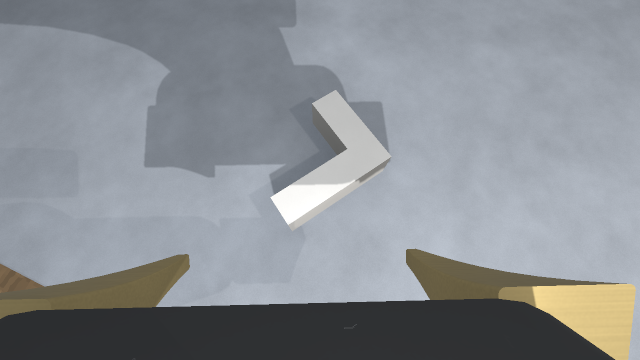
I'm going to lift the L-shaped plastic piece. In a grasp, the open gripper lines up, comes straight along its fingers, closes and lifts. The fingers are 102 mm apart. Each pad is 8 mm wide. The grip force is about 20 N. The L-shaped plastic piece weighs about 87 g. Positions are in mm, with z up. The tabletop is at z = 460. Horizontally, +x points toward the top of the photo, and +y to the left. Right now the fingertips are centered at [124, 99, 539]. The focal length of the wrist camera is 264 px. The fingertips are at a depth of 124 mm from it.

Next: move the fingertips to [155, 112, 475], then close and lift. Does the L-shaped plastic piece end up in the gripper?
No.

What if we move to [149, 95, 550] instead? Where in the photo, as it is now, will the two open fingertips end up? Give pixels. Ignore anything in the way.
[195, 205] and [416, 200]

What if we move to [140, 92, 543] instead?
[204, 226] and [418, 222]

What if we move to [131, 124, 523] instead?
[159, 250] and [349, 245]

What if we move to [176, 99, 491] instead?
[233, 186] and [377, 183]
